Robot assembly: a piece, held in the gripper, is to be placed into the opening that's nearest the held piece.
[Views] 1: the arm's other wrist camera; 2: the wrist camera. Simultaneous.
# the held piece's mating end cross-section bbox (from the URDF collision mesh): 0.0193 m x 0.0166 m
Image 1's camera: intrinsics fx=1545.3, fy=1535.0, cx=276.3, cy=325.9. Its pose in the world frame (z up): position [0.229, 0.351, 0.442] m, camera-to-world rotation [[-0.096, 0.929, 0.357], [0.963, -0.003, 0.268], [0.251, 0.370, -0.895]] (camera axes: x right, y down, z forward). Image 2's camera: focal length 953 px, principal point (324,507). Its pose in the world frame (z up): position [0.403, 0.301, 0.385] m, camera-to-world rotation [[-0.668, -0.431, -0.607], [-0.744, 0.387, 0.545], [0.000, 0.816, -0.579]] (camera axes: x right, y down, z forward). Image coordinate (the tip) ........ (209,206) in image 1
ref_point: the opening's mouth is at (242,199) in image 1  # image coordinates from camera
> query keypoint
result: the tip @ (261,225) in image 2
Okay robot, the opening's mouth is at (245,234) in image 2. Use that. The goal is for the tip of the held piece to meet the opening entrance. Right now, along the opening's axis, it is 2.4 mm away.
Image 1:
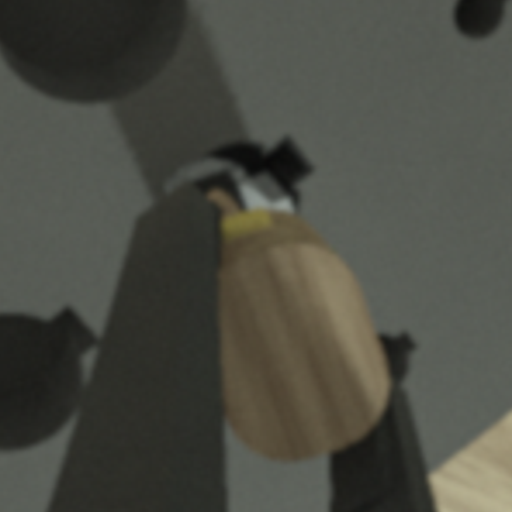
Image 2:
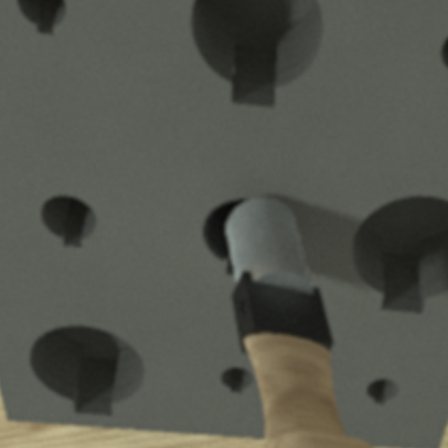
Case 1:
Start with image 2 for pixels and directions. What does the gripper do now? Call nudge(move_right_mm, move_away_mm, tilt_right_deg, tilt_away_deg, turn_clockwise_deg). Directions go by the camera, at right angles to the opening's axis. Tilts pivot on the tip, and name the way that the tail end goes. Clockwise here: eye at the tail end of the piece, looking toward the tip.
nudge(-3.6, 5.2, -10, 1, -18)

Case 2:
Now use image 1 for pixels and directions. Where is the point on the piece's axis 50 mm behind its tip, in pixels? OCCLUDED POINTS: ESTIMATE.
(244,268)

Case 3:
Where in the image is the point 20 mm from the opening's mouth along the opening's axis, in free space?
(271,235)

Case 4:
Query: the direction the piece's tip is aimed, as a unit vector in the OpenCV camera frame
[-0.14, -0.25, 0.96]

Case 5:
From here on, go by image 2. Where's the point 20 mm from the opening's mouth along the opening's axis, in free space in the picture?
(241,290)

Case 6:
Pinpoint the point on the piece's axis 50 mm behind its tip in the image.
(294,378)

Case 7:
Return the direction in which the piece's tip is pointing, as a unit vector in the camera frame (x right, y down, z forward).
[-0.18, -0.81, 0.56]

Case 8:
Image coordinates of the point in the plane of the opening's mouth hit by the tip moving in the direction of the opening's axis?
(261,218)

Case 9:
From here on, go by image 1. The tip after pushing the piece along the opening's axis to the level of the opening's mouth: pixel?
(206,202)
